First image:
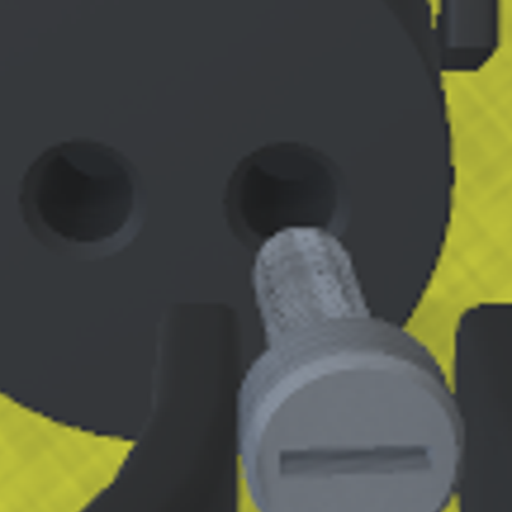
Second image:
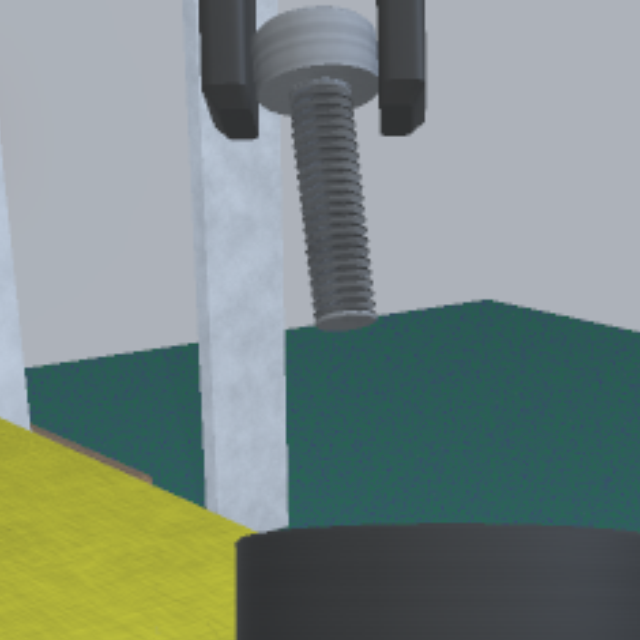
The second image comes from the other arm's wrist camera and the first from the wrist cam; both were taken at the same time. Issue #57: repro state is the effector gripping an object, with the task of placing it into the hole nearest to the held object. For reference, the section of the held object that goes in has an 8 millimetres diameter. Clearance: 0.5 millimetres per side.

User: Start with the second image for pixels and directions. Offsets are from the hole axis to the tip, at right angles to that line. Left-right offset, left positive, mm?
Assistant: 2 mm
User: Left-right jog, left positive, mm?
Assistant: -2 mm
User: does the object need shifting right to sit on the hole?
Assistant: yes
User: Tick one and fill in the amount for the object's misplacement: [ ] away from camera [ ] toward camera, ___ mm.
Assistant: Toward camera, 4 mm
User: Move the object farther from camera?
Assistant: Yes
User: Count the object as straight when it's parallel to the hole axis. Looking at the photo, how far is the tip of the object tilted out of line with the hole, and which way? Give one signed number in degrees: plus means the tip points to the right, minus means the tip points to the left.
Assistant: 7°
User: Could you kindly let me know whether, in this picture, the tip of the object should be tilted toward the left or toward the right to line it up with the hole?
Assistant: The tip should be tilted toward the left.
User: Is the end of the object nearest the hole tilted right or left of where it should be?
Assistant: right
